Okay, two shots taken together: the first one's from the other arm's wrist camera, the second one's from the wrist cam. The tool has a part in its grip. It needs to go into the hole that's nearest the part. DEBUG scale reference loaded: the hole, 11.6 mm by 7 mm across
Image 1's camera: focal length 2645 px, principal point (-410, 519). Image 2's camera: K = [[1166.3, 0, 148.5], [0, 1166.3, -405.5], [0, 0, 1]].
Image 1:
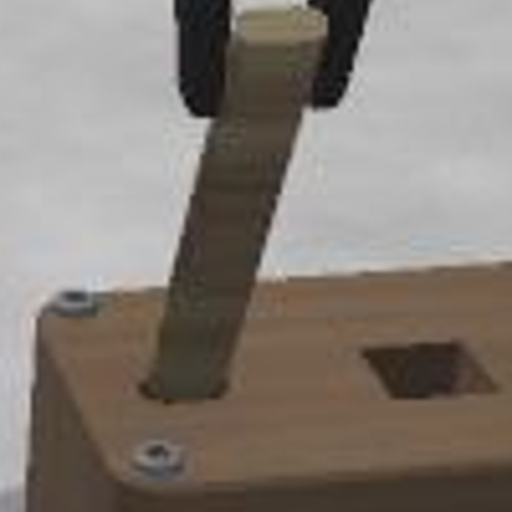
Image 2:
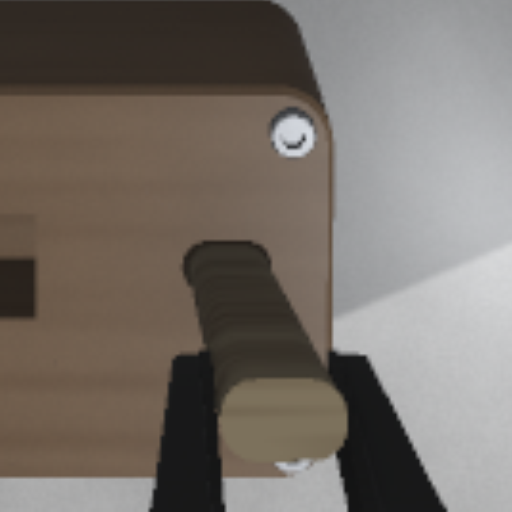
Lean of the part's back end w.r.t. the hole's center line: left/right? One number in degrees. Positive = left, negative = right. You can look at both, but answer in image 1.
-6.1
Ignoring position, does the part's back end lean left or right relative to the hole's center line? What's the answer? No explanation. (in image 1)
Right
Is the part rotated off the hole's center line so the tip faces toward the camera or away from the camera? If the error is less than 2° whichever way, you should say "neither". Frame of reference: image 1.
Away
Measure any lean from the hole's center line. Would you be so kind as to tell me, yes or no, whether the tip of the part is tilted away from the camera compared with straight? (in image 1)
Yes
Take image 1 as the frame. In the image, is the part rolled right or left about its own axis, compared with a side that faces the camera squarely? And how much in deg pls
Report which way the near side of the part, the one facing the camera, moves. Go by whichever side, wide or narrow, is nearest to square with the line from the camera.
Can't tell exactly from this view: probably between 11.0° right and 40.0° right. I'd look again from closer, or from another side.
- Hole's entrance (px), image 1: (183, 388)
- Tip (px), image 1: (185, 381)
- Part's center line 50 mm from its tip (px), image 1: (262, 95)
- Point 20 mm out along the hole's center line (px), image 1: (197, 245)
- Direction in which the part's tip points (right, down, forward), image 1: [0.01, 0.59, 0.81]
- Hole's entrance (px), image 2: (227, 267)
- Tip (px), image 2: (228, 269)
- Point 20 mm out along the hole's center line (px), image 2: (239, 374)
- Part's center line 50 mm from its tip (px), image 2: (270, 381)
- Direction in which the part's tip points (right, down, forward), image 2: [-0.01, 0.35, 0.94]
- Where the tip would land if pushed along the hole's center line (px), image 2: (227, 264)
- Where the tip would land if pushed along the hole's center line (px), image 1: (184, 390)
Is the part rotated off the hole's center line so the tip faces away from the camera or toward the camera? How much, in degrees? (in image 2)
Away, 21.5°
